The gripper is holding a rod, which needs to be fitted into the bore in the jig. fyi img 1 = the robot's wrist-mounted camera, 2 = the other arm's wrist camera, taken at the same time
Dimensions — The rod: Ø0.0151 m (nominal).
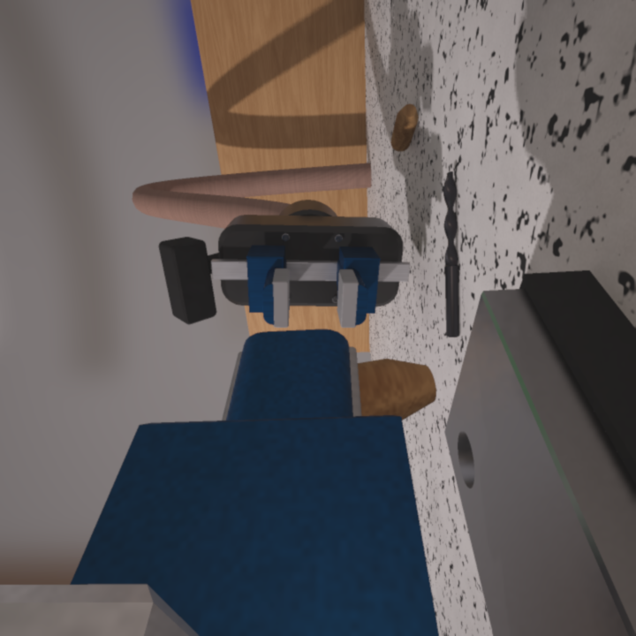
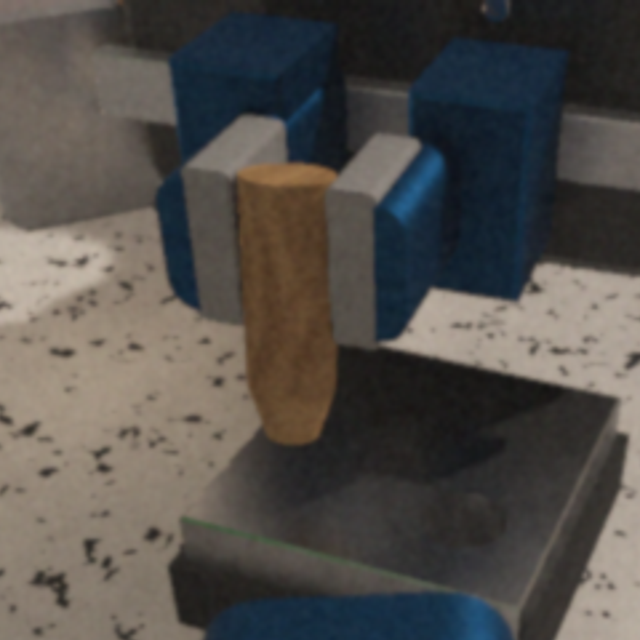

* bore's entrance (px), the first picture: (465,458)
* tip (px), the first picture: (428,383)
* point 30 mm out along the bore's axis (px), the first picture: (359,461)
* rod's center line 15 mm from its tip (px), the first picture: (368,394)
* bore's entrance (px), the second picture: (463,519)
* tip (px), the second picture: (292,433)
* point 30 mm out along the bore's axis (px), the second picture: (470,371)
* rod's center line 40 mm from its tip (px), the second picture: (288,191)
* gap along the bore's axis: 12.9 mm
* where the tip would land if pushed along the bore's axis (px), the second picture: (297,492)
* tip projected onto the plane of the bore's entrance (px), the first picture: (483,381)

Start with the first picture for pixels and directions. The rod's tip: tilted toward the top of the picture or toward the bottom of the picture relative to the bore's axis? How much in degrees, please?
up, 8 degrees

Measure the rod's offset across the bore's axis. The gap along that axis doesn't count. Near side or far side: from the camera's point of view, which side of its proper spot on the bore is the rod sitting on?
Near side

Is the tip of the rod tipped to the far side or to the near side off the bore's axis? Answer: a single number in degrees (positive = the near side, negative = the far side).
-7

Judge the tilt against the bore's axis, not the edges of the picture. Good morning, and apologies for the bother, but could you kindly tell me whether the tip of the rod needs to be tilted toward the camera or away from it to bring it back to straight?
Toward

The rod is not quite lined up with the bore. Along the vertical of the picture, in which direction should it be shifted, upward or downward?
Downward

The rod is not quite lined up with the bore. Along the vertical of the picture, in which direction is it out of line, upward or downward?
Upward

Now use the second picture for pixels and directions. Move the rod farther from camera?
No

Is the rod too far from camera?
Yes
